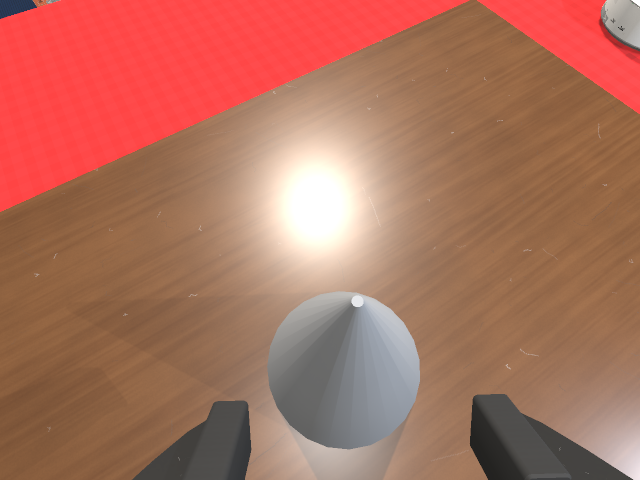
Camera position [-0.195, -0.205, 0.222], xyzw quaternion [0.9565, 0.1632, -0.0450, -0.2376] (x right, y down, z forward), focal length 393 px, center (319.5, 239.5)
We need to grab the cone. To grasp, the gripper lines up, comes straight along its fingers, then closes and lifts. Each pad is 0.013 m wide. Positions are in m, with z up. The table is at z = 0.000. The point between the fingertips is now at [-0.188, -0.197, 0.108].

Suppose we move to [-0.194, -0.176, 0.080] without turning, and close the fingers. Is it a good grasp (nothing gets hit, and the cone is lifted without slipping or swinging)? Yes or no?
No
